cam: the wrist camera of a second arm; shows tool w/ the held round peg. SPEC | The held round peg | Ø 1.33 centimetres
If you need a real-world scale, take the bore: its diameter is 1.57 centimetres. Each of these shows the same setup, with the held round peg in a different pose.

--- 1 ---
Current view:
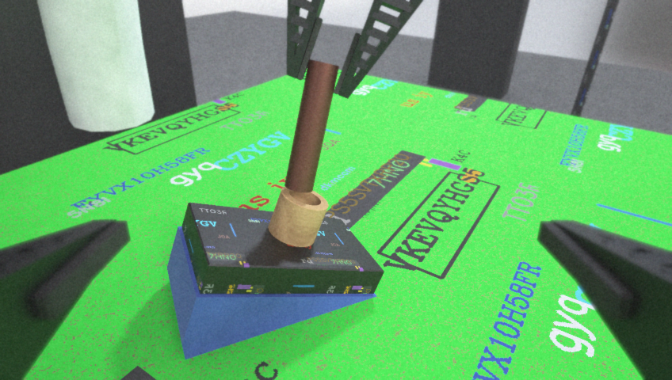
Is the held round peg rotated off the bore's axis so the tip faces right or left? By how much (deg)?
Right, 8°
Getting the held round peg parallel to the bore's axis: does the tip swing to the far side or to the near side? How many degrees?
Far side, 5°
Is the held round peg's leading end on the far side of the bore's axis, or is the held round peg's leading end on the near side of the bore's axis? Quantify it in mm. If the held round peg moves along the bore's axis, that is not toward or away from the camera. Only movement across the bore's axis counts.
Near side, 0.5 mm

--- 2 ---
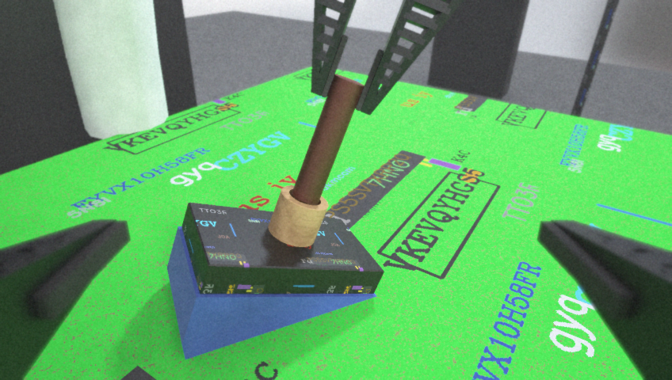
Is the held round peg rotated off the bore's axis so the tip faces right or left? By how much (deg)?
0°
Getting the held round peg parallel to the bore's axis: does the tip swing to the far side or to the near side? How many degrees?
0°
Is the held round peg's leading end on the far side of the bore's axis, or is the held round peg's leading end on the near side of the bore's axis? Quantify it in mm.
0.0 mm

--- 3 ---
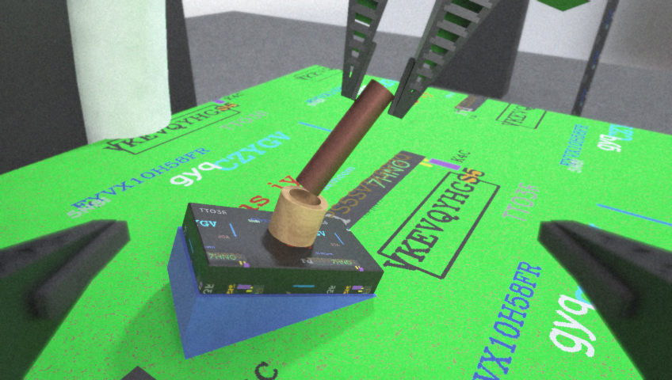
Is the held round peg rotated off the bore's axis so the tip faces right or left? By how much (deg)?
Left, 17°
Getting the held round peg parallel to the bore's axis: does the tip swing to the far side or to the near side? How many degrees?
Far side, 12°

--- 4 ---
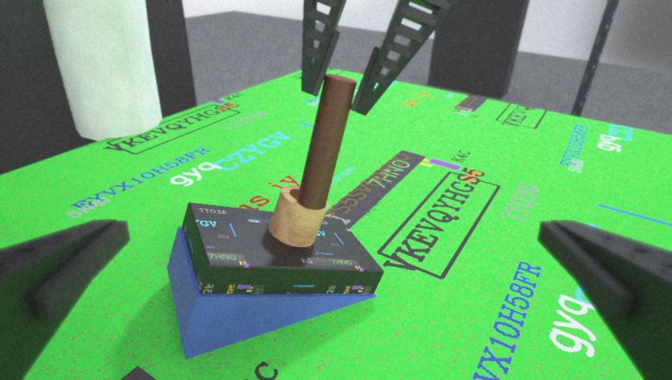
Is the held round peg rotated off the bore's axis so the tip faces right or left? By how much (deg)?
Right, 7°
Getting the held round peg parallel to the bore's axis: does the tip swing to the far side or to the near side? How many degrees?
Near side, 3°
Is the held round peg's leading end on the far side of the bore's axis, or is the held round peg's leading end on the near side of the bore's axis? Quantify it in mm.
Near side, 6.2 mm

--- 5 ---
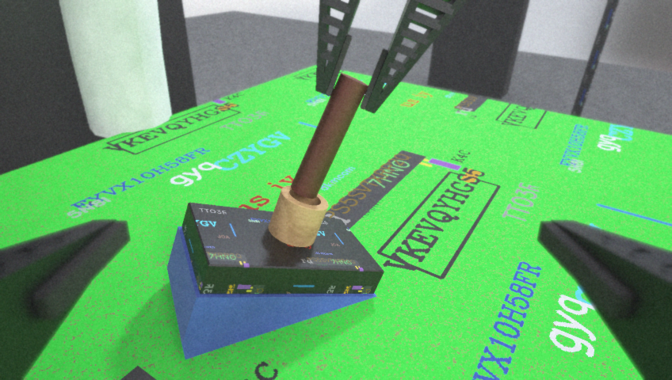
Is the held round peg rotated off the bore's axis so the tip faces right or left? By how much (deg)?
Left, 4°
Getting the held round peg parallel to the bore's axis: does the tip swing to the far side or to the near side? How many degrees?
0°
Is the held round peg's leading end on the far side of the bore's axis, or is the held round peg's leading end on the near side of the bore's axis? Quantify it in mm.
Far side, 3.9 mm

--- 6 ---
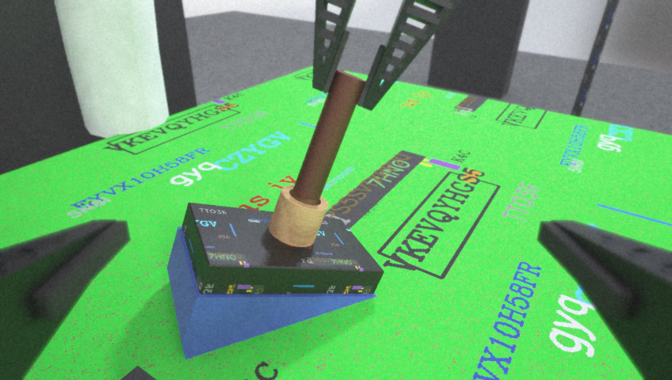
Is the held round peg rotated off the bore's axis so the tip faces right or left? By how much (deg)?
0°
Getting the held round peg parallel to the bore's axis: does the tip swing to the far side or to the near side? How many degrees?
0°
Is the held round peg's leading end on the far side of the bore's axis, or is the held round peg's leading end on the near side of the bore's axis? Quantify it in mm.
0.0 mm

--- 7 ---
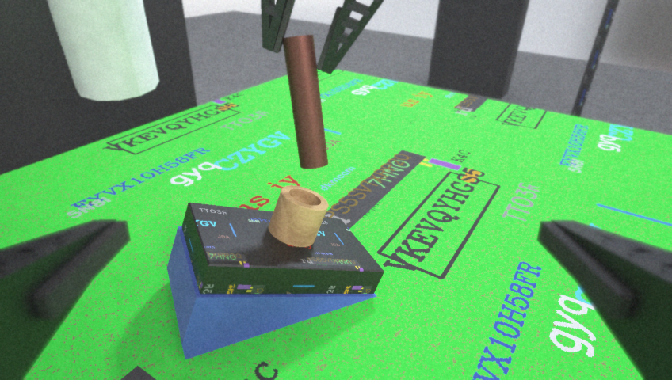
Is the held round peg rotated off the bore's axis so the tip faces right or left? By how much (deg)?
Right, 27°
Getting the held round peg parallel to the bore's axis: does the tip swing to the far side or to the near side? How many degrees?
Far side, 1°
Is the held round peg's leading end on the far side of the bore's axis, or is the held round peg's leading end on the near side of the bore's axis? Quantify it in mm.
Far side, 5.2 mm

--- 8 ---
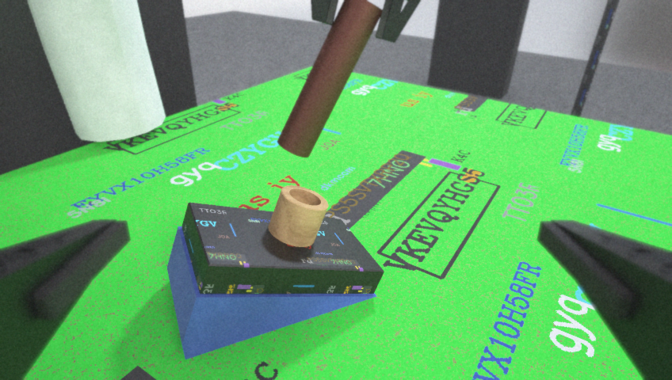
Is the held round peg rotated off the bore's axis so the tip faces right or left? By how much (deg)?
Left, 7°
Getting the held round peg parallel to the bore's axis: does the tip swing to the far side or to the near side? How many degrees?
0°
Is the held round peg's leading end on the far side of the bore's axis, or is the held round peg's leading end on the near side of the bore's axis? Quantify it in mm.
Near side, 30.3 mm
